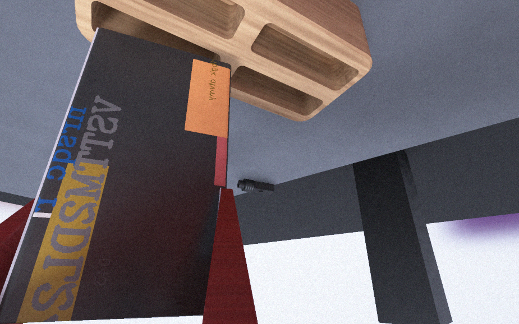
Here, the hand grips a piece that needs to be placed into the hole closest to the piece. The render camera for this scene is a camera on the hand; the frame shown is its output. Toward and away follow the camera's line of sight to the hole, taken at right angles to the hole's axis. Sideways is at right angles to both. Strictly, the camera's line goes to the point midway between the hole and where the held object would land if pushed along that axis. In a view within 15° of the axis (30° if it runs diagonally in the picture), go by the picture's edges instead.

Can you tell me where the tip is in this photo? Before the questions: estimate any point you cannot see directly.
(168,60)
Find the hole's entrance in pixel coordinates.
(159,44)
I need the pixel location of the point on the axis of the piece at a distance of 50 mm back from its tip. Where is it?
(155,136)
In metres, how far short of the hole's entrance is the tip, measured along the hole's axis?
0.014 m
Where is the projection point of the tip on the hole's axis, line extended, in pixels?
(155,61)
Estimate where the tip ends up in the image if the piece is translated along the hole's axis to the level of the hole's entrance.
(172,42)
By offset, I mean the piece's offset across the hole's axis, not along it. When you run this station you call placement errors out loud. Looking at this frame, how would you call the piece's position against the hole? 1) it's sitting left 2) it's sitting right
2
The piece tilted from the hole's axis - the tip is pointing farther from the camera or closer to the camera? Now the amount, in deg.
Closer, 0.7°
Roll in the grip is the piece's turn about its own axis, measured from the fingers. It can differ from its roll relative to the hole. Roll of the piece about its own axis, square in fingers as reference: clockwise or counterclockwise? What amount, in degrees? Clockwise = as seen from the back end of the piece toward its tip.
Clockwise, 20.1°
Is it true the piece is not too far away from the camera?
Yes
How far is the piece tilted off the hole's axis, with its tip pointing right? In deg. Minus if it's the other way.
-2.3
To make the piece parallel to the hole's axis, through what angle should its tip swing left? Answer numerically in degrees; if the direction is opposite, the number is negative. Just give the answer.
-2.3
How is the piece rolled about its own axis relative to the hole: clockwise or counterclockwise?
Counterclockwise
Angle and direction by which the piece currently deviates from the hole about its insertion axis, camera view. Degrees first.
7.6° counterclockwise
